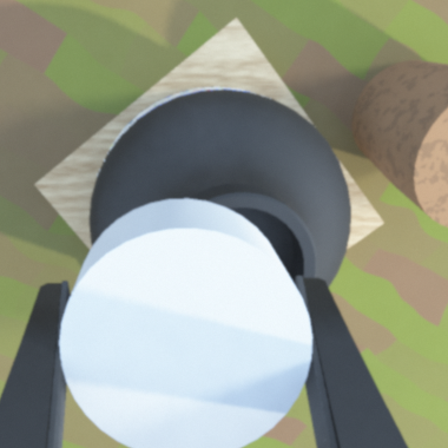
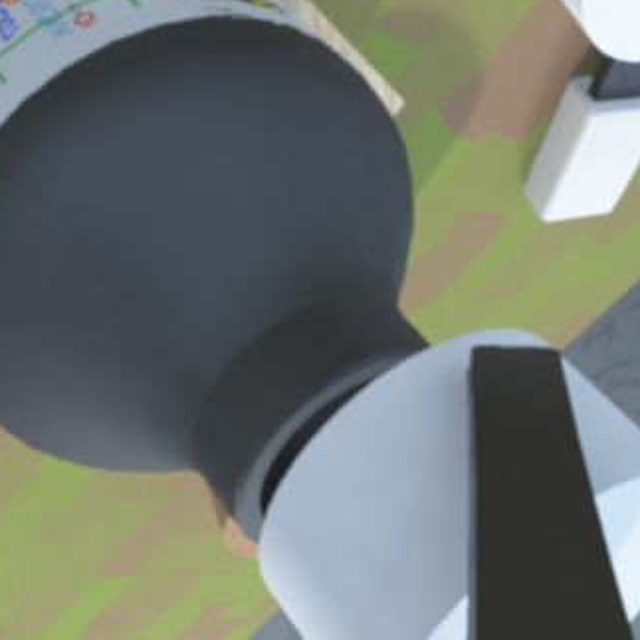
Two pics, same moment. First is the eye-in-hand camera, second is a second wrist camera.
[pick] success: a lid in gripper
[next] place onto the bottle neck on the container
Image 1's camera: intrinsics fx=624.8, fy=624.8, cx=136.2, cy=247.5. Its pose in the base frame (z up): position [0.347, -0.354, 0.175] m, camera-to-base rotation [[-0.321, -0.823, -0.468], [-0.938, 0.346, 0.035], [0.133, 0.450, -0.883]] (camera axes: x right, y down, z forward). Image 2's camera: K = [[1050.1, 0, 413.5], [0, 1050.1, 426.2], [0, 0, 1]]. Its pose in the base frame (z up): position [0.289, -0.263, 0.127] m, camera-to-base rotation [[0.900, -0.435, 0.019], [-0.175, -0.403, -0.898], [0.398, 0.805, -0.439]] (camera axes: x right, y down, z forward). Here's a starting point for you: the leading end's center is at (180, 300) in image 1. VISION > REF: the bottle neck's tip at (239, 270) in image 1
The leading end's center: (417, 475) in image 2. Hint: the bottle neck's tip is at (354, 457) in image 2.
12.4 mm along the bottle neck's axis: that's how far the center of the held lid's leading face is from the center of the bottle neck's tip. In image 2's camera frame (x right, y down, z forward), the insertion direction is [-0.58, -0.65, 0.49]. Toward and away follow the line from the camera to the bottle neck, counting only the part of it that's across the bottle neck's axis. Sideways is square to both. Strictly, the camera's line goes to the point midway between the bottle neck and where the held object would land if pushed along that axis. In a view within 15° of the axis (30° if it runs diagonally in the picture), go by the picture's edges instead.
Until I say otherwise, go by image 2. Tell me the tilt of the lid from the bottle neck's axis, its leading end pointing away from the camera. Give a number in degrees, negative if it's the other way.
1
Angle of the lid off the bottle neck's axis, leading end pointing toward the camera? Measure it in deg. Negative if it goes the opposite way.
-1
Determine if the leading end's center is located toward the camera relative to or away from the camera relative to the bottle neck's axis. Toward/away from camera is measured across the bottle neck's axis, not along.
toward
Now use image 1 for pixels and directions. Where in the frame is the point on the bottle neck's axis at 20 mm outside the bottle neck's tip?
(257, 310)
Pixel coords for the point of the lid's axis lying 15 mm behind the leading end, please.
(183, 337)
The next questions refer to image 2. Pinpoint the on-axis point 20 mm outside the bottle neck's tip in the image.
(464, 590)
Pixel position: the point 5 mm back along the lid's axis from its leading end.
(448, 511)
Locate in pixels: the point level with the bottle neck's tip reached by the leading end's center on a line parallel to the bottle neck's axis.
(346, 392)
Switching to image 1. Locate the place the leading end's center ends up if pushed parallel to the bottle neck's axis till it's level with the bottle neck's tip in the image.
(177, 276)
